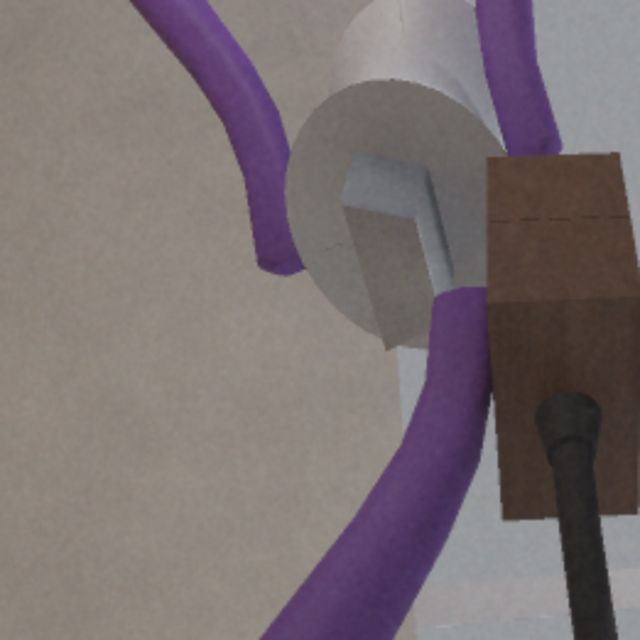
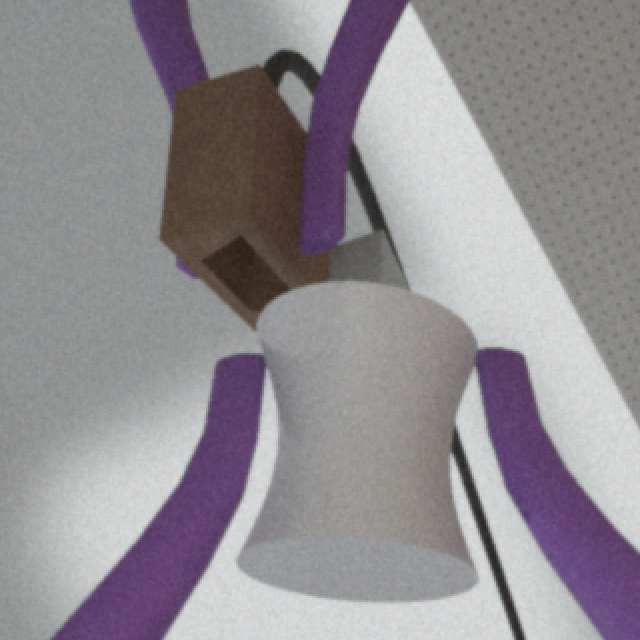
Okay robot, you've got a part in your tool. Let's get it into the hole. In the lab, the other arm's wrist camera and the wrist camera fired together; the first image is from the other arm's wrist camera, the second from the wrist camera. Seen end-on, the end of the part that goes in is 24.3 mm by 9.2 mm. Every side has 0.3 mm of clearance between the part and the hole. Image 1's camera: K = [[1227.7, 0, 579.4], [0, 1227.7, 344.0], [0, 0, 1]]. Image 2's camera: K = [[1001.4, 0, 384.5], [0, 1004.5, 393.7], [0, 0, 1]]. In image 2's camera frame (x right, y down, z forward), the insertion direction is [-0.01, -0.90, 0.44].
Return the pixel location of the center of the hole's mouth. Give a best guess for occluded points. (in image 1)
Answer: [556, 260]
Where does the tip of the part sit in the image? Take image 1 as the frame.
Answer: [396, 276]
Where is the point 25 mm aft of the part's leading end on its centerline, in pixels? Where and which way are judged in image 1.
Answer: [418, 189]
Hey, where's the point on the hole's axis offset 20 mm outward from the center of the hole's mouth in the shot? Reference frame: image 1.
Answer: [550, 184]
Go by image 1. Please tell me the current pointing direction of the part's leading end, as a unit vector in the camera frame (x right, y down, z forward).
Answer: [-0.01, 0.57, -0.82]
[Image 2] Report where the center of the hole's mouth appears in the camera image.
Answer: [252, 281]
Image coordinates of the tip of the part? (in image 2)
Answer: [372, 268]
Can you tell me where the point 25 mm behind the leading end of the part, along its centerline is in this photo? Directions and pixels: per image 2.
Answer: [366, 411]
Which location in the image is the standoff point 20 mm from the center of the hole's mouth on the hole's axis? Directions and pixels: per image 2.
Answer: [245, 387]
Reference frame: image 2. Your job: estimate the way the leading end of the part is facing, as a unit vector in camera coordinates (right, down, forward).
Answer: [0.03, -0.92, 0.38]
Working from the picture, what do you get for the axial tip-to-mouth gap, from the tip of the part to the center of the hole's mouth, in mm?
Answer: 1.2
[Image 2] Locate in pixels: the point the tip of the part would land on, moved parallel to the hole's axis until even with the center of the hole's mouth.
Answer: [372, 261]
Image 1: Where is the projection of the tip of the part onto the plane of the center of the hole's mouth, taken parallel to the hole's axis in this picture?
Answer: [396, 282]
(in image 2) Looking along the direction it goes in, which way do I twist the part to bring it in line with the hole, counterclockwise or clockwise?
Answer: Twist it 8° counterclockwise.
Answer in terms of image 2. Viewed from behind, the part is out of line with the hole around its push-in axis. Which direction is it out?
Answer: Clockwise
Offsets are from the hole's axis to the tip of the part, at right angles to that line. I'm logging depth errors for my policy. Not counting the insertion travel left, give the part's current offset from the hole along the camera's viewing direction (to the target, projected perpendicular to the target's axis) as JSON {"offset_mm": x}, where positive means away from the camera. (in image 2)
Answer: {"offset_mm": -7.3}
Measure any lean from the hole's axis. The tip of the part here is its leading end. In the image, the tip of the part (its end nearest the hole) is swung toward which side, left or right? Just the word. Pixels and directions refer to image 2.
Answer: right
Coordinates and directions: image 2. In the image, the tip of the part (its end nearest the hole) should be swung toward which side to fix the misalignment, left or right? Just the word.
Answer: left
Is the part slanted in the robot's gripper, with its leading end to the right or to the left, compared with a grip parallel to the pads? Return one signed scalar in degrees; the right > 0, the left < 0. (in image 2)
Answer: 4
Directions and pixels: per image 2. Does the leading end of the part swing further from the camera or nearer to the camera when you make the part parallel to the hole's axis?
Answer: Further
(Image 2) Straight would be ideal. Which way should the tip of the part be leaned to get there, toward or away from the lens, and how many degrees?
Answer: Away from the lens, 4°
